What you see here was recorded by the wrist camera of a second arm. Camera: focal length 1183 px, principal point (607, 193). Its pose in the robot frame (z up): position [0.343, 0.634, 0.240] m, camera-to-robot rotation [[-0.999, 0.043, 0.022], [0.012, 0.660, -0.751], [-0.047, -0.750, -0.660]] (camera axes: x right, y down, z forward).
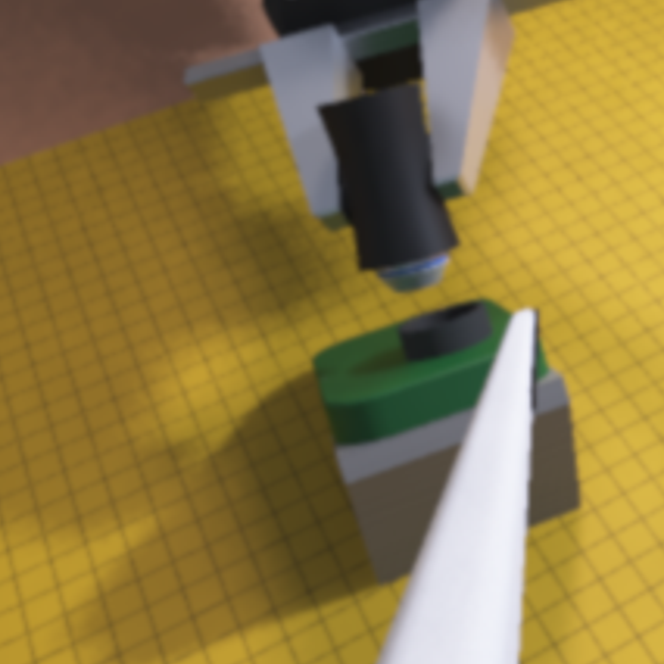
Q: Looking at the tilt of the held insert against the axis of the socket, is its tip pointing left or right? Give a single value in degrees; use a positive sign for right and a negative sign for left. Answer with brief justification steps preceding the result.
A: Tip at (417, 286)
30 mm back along its center line: (384, 157)
If it were straight, that would be at (378, 158)
The difference has a component of 5.9 px right
At about 4.55 px/mm, that's 5.9 / 4.55 = 1.3 mm
Its rear end leans asin(1.3 / 30) = 2° that way, so its tip points left
=> -2
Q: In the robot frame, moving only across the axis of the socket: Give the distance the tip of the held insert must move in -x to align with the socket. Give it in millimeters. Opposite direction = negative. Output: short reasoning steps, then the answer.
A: Move right ≈ 3.1 mm, along [-0.95, -0.30, 0.06]
Move away from the camera ≈ -0.5 mm, along [0.21, -0.78, -0.59]
x: 3.1 × -0.95 + -0.5 × 0.21 = -3.0 mm
=> 3.0
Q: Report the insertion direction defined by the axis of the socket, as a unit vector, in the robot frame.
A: [-0.22, 0.54, -0.81]
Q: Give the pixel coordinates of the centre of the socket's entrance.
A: (441, 316)
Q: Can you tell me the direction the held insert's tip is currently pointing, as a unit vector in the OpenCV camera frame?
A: [0.22, 0.97, 0.13]
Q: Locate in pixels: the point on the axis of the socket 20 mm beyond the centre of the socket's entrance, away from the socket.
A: (415, 232)
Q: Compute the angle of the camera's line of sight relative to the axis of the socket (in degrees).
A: 80
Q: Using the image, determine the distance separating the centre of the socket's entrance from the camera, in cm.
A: 27.3 cm
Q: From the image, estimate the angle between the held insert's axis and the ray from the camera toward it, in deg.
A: 81
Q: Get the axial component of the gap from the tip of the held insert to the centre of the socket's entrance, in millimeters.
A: 8.1
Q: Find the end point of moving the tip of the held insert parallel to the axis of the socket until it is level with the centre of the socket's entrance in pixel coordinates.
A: (427, 319)
